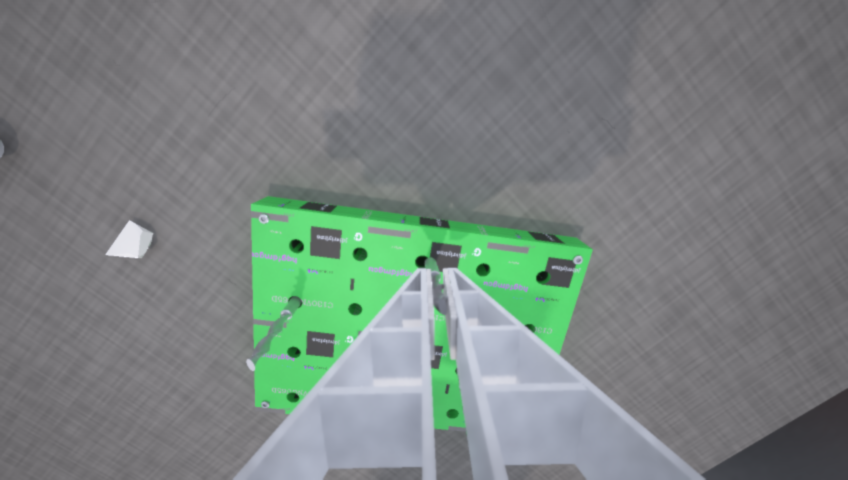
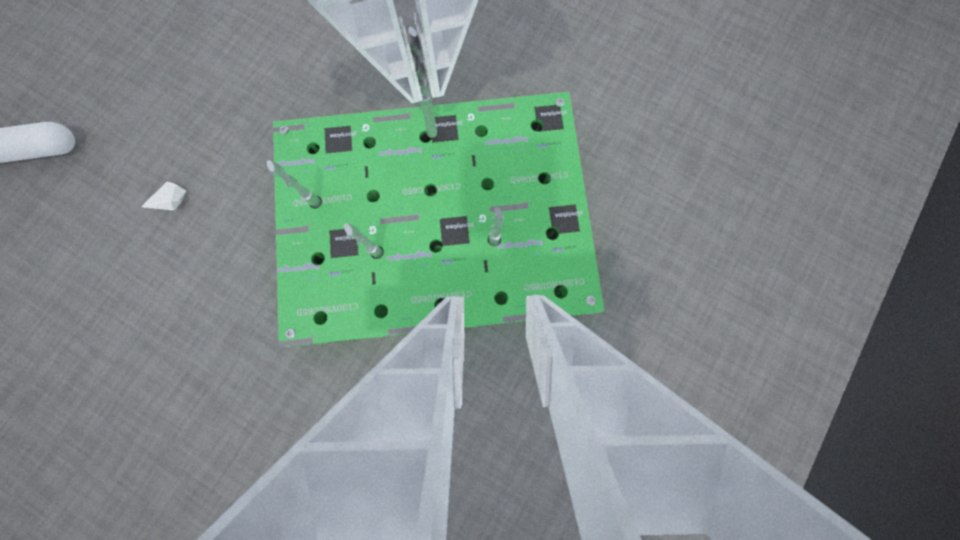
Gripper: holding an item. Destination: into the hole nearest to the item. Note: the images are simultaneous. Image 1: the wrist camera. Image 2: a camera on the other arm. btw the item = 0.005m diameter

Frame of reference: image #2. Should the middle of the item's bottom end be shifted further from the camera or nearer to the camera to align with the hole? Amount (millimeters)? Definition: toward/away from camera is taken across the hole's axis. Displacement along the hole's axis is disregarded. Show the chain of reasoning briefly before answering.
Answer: Image #2: leading end at (432, 133), hole at (425, 136)
Image #1: leading end at (430, 262), hole at (422, 262)
Let g be the gap along the axis, d the offset away from image #2's camera, and s the offset to the right in image #2
s ≈ 3.5 mm
In image #2 it looks 0.5 mm out along the axis: 0.46 g + 0.89 d - 0.02 s = 0.5
In image #1 it looks 0.3 mm out along the axis: 0.38 g - 0.92 d + 0.01 s = 0.3
Solving: g = 1.0 mm, d = 0.1 mm
Answer: nearer, 0.1 mm

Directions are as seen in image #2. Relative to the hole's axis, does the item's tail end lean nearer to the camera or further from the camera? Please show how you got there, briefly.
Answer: If it were straight, the item would be seen about 28° from end-on
It's seen about 38° from end-on
Its tail end leans 38 - 28 = 10° further from the camera, so its leading end points nearer to the camera
Answer: further

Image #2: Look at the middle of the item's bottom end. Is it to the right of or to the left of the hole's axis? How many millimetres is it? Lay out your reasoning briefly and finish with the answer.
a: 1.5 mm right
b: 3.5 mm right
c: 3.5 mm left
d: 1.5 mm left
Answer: Leading end at (432, 133), hole at (425, 136)
Gap along the axis ≈ 1.1 mm
Pushed straight in, it lands at (432, 134)
Its miss has a component of 7.2 px to the right
Scale that way ≈ 2.04 px/mm
Offset = 7.2 / 2.04 = 3.5 mm
Answer: b

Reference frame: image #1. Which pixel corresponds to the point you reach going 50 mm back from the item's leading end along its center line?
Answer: (440, 298)

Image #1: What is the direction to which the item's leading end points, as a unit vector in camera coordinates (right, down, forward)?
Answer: [-0.04, -0.14, 0.99]

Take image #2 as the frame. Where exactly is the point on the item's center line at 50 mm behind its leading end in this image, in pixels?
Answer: (415, 48)

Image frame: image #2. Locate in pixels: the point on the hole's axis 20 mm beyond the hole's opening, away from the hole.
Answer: (419, 115)

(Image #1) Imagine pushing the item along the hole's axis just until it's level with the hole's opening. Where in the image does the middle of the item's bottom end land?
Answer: (430, 261)
